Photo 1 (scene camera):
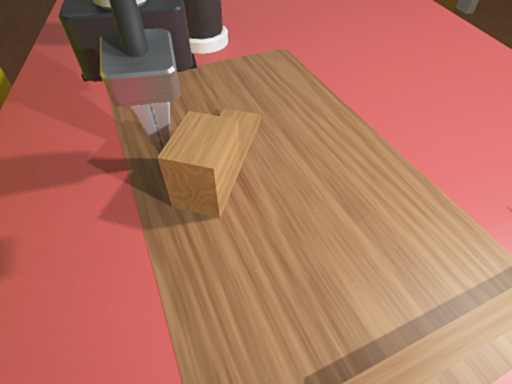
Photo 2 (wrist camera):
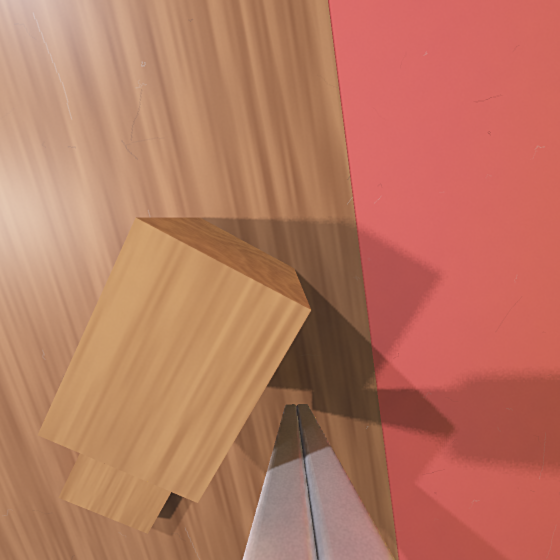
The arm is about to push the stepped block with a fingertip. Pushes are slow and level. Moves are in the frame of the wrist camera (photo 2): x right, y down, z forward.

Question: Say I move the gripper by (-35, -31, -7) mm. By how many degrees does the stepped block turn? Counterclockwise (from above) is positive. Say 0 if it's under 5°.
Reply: 0

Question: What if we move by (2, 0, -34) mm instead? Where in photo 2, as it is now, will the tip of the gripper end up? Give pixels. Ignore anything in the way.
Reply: (304, 450)

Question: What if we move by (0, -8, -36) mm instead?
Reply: (301, 432)
